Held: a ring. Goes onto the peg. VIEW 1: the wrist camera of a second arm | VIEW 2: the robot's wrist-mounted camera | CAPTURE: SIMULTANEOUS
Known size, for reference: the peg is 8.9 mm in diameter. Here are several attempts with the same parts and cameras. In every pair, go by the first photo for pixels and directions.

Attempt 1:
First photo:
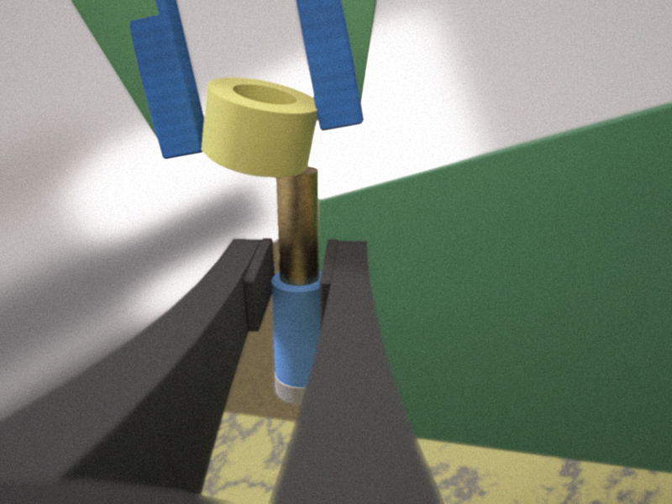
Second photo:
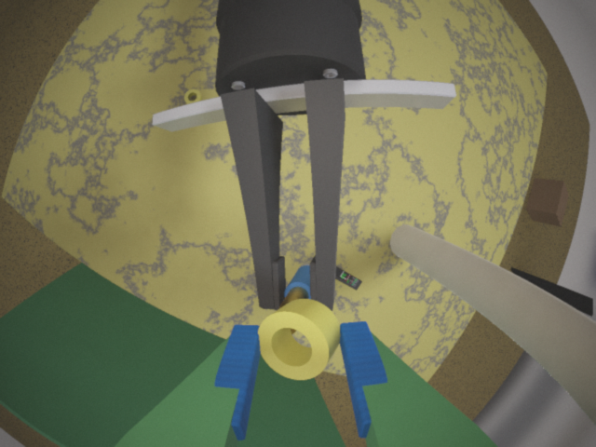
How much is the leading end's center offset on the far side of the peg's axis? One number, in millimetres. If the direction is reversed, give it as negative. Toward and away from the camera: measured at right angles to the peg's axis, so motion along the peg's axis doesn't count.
1
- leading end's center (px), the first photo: (256, 156)
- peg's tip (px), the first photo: (297, 169)
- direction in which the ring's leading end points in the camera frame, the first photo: [-0.21, 0.85, 0.48]
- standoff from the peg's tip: 3 mm

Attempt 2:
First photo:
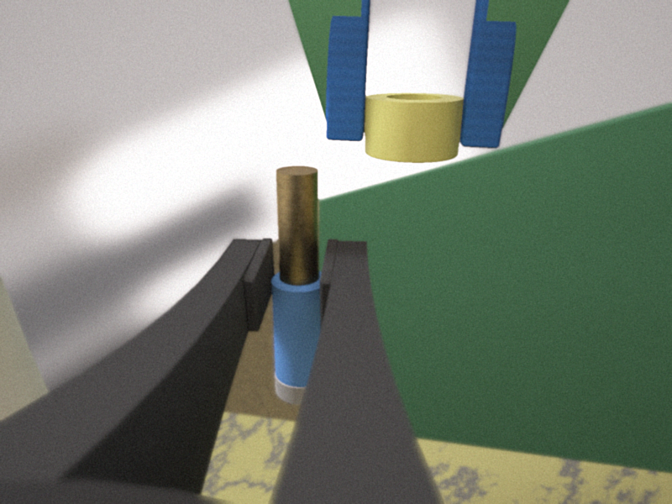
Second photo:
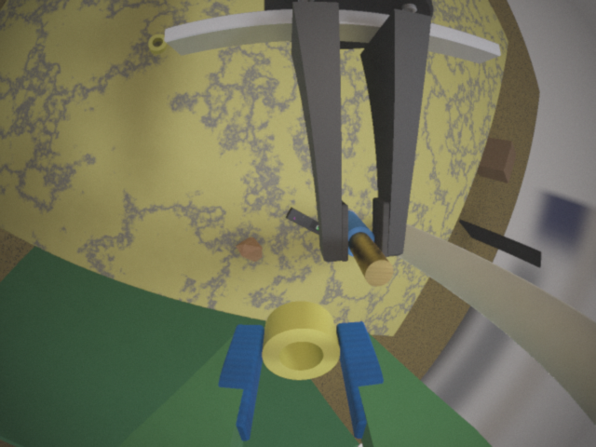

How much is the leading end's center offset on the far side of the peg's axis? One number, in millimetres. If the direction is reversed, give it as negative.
17
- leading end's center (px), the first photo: (410, 153)
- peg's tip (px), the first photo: (297, 169)
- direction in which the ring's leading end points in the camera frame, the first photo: [0.00, 0.93, 0.37]
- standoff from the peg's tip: 0 mm

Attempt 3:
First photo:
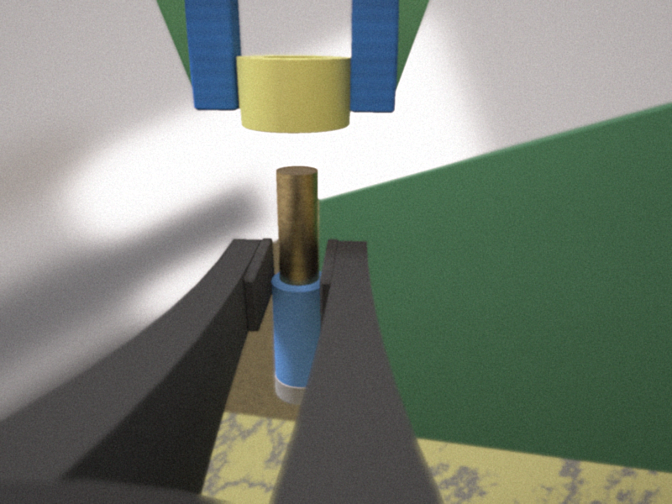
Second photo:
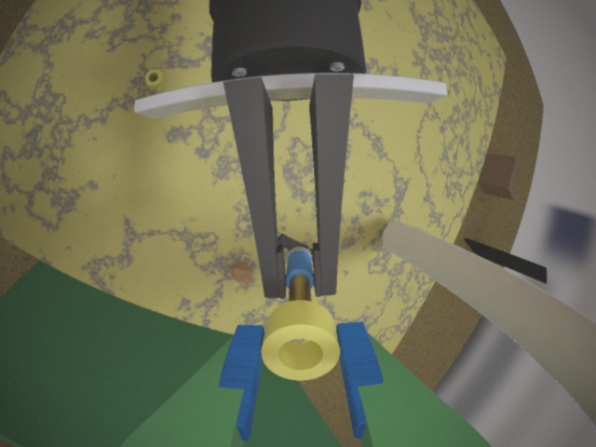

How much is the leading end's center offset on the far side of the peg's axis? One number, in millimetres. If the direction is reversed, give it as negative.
0
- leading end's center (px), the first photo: (296, 125)
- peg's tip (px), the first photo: (297, 169)
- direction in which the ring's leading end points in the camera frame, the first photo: [0.00, 0.93, 0.37]
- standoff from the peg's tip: 9 mm

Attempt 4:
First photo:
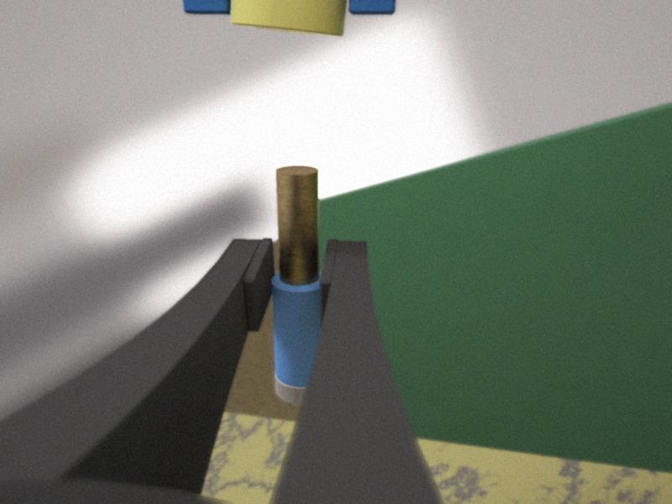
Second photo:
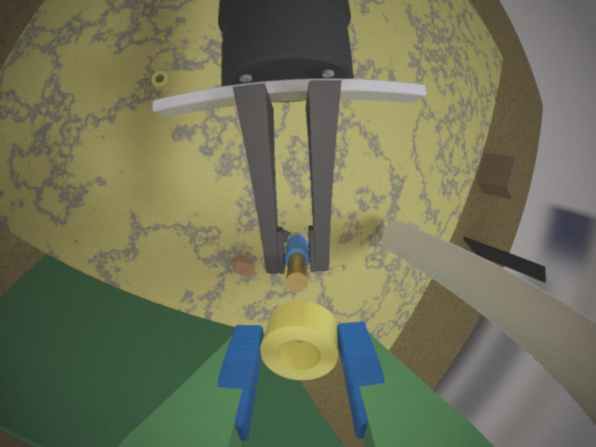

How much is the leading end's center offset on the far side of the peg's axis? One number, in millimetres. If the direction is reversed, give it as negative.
4
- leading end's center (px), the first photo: (287, 31)
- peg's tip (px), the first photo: (297, 169)
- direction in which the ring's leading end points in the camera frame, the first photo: [-0.10, 0.93, 0.35]
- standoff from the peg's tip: 26 mm

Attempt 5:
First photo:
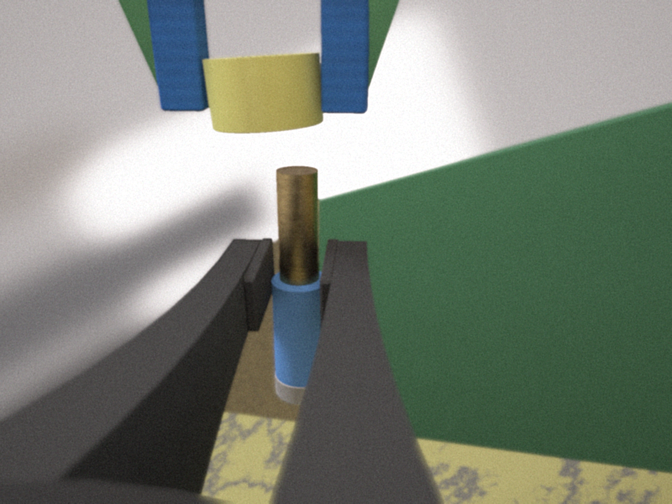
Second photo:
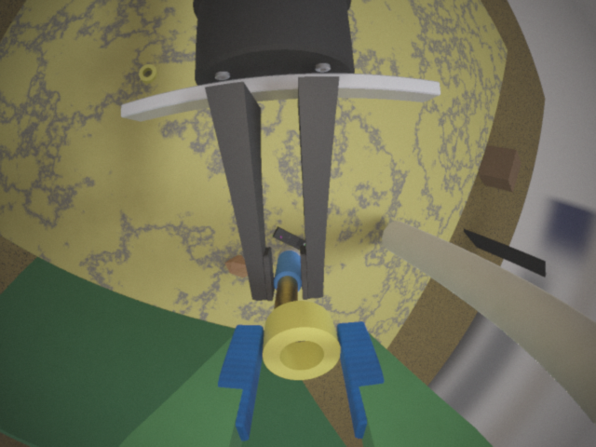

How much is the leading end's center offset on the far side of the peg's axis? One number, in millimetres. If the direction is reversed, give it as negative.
-2
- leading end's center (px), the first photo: (268, 125)
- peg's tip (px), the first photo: (297, 169)
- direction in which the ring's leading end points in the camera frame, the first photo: [0.06, 0.93, 0.36]
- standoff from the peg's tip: 9 mm

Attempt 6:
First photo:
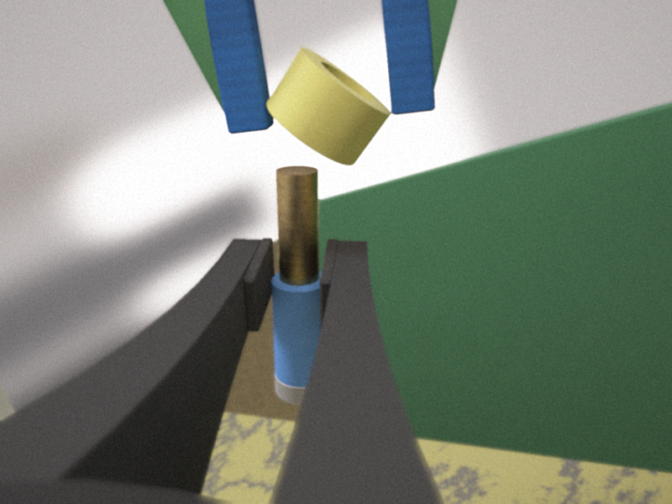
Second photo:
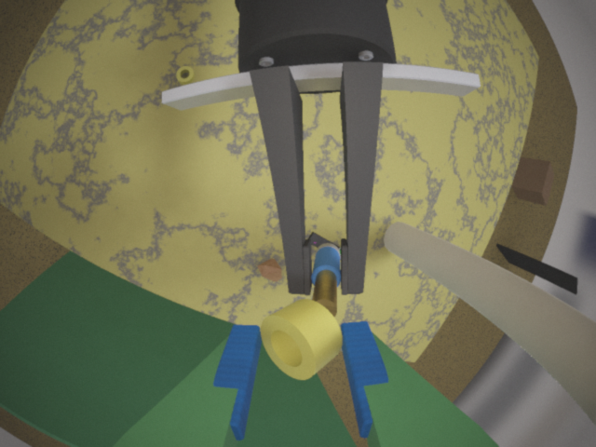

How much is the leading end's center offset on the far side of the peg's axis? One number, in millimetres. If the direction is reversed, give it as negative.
3
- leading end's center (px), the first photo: (311, 133)
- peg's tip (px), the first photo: (297, 169)
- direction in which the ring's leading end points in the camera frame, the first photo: [-0.57, 0.73, 0.37]
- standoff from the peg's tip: 7 mm
